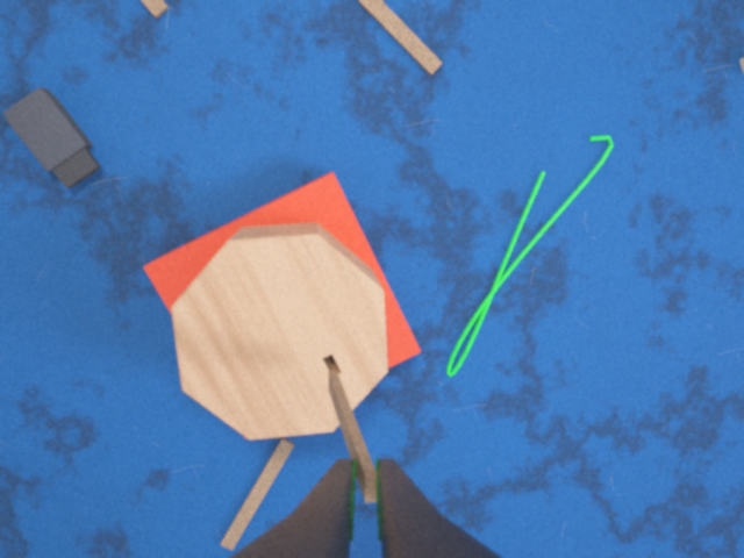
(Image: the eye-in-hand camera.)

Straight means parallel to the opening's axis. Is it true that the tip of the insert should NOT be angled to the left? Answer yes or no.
yes
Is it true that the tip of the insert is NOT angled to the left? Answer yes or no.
no
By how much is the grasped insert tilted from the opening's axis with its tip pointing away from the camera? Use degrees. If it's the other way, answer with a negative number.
-1
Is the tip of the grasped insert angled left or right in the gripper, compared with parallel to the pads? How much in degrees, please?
left, 11°
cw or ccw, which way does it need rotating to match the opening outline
ccw
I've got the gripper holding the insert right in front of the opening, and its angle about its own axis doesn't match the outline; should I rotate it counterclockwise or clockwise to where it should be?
Rotate it 26° counterclockwise.
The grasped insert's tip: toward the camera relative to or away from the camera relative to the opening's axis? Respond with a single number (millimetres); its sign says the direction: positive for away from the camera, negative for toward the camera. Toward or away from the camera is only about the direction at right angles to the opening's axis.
-0.6
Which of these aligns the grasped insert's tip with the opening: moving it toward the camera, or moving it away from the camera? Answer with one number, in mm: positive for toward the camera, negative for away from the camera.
-0.6
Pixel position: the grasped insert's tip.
[332, 379]
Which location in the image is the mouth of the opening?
[331, 365]
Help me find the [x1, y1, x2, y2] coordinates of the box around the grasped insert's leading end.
[328, 370, 336, 389]
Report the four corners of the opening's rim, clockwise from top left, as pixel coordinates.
[322, 359], [331, 354], [341, 372], [332, 377]
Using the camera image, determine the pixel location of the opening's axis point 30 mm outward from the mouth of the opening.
[334, 396]
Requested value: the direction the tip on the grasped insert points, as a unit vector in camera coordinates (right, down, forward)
[-0.20, -0.20, 0.96]
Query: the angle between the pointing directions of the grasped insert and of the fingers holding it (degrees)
16°
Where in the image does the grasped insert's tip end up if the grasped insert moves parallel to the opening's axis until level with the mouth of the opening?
[331, 364]
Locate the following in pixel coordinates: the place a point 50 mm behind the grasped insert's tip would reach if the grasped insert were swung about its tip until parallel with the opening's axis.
[338, 445]
